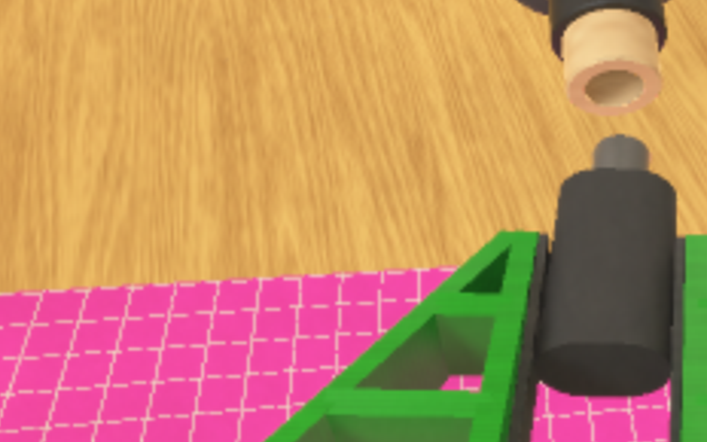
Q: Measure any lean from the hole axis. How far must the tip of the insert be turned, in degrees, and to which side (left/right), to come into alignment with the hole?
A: 8.0 degrees, left

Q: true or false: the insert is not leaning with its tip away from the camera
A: false

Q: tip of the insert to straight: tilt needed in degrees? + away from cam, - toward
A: -9.4°
